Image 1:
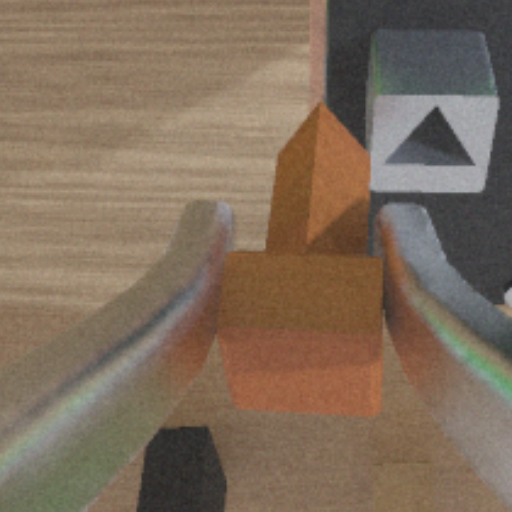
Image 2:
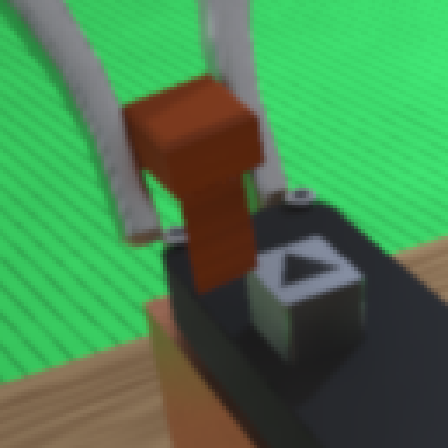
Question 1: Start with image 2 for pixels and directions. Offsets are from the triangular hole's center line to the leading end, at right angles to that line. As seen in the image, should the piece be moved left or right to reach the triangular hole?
Right

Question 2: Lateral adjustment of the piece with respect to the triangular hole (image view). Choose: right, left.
Right

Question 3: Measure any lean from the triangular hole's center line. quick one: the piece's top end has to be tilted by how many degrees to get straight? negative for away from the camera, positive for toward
-6.6°

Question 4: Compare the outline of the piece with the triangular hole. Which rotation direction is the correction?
Clockwise

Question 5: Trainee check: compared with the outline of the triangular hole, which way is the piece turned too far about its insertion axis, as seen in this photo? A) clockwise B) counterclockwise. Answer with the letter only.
B

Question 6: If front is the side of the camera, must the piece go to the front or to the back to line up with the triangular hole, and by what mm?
To the back, 2 mm.

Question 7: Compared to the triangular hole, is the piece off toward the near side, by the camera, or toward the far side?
Toward the near side, 2 mm.

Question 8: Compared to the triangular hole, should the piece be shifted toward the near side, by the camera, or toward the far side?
Toward the far side, 2 mm.

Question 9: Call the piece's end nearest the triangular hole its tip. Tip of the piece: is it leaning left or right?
Right.

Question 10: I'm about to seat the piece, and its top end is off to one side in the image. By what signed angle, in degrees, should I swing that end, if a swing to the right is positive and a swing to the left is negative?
1.7°

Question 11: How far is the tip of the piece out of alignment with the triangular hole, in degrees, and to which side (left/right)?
1.7 degrees, right
